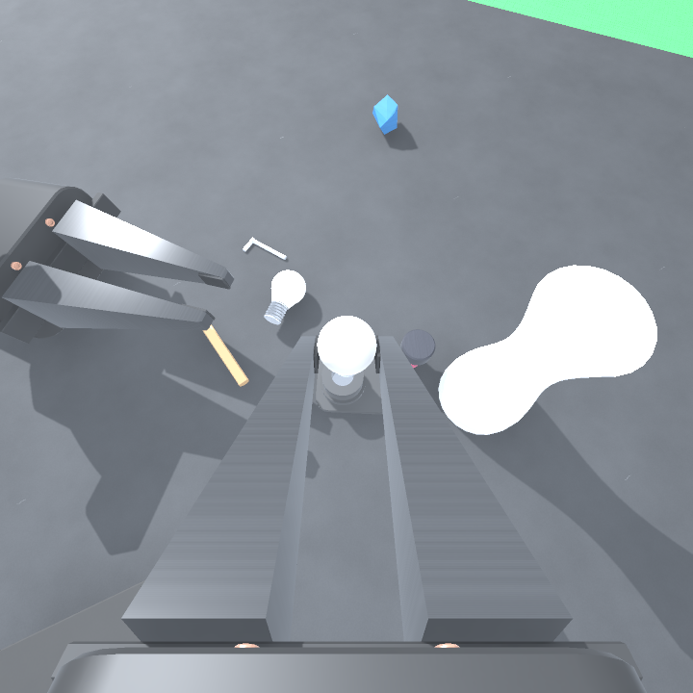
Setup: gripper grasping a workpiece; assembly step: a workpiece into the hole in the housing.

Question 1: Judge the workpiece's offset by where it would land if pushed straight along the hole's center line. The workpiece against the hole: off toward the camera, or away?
toward the camera

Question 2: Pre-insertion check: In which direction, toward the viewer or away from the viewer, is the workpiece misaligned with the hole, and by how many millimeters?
Toward the viewer, 9 mm

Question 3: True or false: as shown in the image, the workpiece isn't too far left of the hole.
True

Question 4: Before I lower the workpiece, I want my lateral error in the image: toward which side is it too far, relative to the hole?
The right.
